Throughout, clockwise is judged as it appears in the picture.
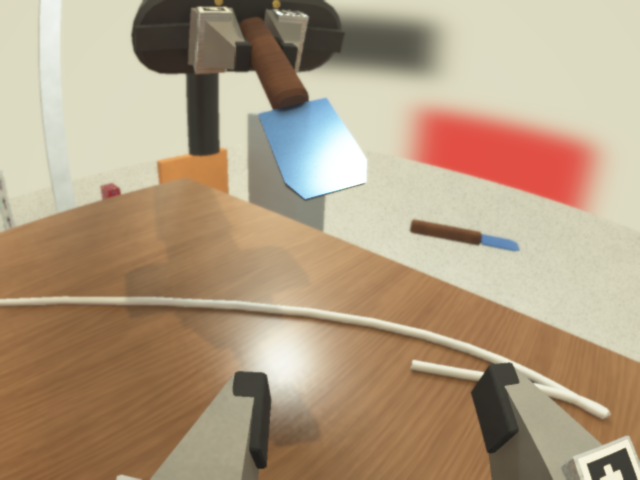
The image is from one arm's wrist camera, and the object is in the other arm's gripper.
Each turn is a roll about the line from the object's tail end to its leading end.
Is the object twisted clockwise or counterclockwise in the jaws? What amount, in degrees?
counterclockwise, 16 degrees
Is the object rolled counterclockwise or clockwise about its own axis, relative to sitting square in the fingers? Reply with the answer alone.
counterclockwise
